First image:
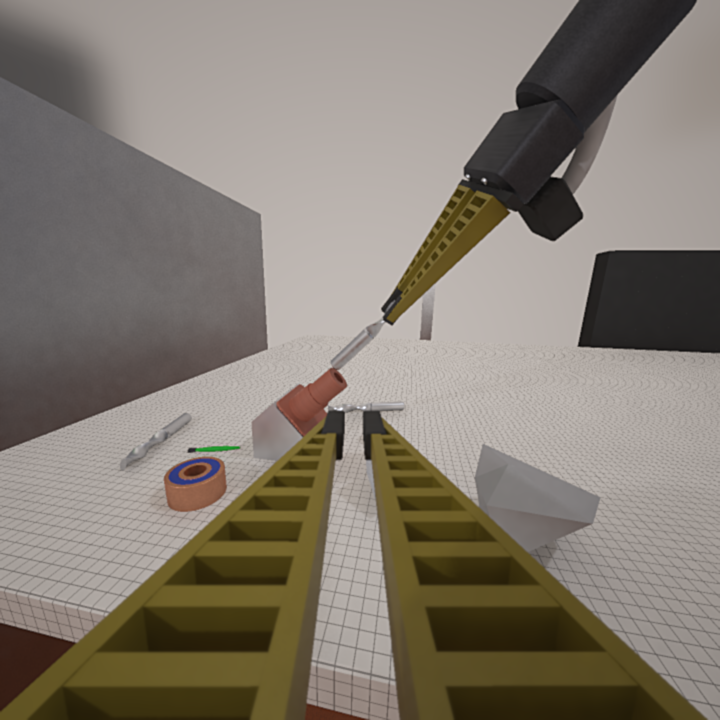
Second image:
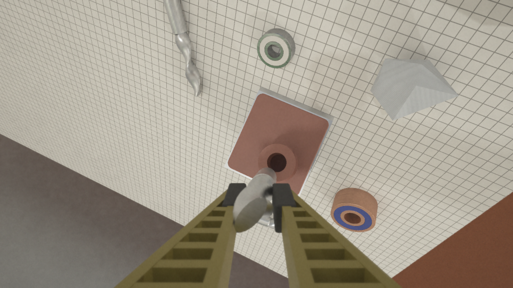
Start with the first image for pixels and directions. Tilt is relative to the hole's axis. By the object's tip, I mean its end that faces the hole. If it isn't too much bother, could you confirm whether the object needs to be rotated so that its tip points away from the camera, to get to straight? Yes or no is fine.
No
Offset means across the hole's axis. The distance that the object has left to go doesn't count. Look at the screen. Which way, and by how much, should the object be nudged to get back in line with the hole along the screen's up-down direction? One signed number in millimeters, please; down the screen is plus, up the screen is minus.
+11.5 mm
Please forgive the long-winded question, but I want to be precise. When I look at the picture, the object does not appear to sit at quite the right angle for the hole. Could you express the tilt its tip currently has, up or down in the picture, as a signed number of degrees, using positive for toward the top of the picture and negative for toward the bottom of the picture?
-2°
